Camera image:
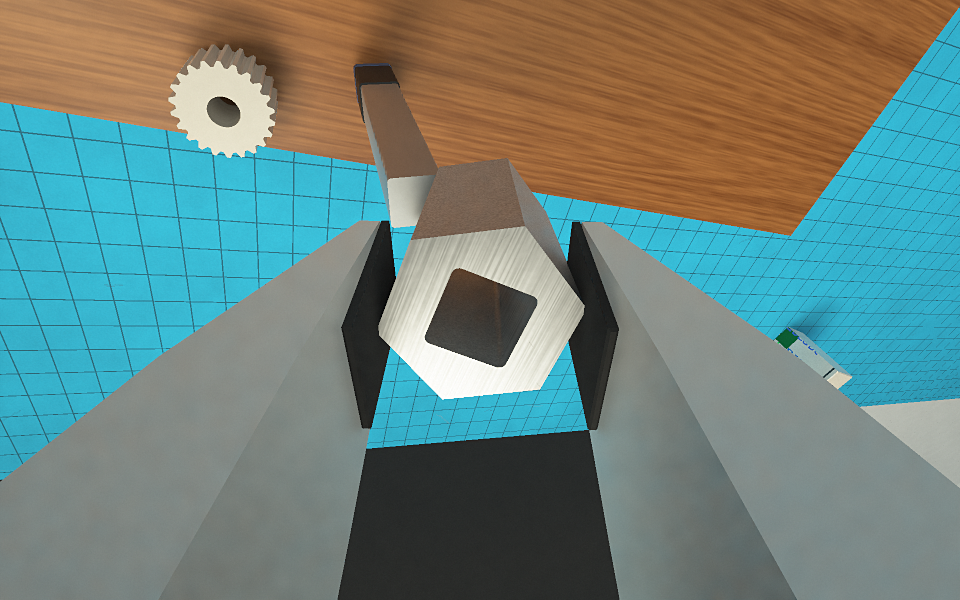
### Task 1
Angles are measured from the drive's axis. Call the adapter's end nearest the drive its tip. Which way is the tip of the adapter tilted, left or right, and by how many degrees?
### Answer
Right, 10 degrees
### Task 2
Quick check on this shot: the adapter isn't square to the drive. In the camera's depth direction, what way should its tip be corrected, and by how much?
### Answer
Toward the camera, 18°
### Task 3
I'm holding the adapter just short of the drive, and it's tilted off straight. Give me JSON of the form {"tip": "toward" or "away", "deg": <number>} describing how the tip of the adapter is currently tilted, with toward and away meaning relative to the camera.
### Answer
{"tip": "away", "deg": 18}
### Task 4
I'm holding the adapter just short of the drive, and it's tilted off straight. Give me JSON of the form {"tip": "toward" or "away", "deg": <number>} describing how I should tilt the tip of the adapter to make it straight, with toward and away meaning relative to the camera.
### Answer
{"tip": "toward", "deg": 18}
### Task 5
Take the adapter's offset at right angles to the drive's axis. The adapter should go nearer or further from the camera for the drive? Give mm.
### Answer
Nearer, 8 mm.
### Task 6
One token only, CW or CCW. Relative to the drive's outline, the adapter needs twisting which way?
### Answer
CCW
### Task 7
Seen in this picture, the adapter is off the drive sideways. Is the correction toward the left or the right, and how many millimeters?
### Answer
Toward the left, 12 mm
